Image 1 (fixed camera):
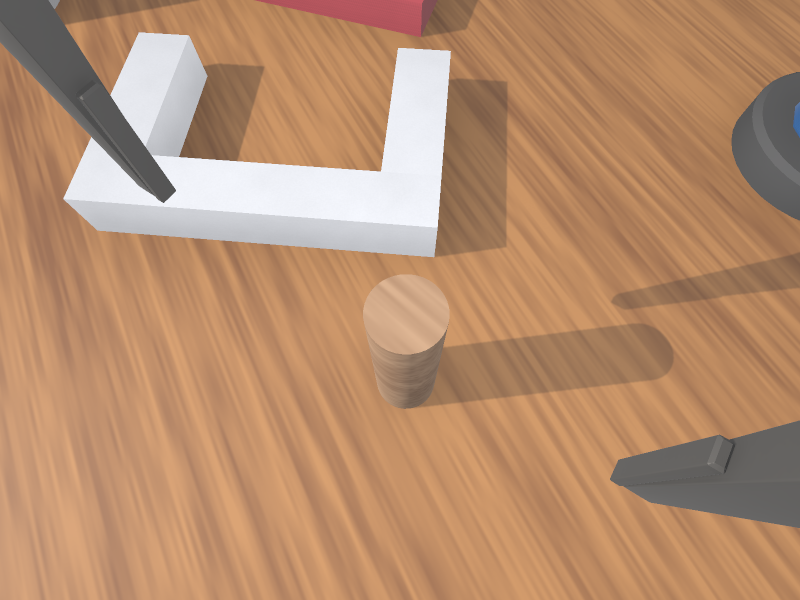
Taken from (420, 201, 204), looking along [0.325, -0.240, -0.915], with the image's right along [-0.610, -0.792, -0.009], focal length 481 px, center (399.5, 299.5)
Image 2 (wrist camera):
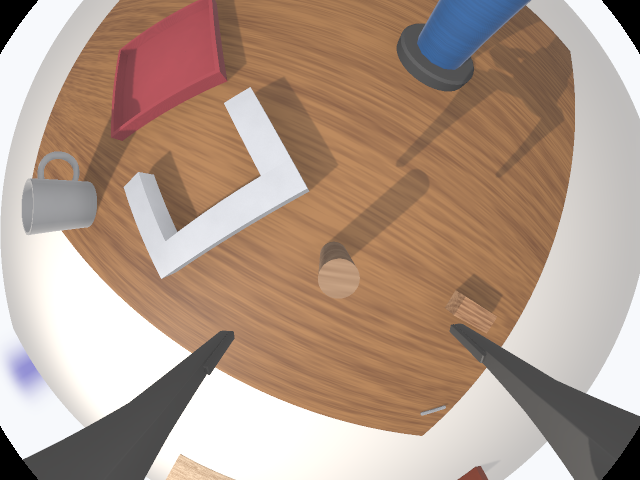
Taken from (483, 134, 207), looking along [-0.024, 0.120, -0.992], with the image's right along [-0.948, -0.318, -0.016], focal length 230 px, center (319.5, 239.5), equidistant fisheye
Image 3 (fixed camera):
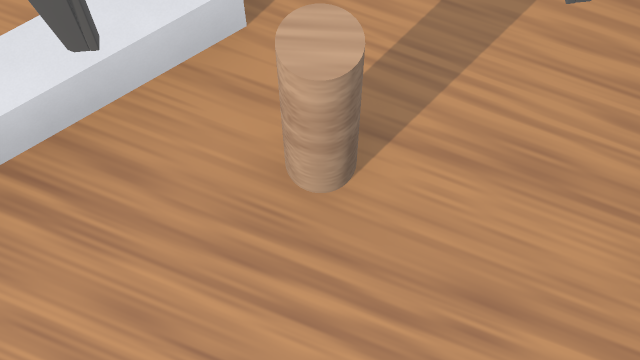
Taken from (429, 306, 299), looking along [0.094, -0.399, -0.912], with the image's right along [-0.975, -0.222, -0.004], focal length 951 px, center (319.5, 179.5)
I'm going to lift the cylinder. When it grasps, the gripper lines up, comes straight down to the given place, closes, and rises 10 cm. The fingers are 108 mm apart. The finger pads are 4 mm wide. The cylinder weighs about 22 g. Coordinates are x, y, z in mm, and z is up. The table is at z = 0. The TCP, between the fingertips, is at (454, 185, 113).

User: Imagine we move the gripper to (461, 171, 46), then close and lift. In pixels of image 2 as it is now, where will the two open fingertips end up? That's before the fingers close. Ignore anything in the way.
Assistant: (262, 270) and (406, 268)

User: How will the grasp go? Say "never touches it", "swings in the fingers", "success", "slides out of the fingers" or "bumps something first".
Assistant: success

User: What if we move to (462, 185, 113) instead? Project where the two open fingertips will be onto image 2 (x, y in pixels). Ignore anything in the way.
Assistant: (221, 328) and (439, 325)

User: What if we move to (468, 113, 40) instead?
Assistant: (278, 192) and (420, 192)

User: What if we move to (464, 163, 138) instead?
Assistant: (197, 308) and (483, 301)

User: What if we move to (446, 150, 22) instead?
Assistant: (294, 245) and (420, 243)
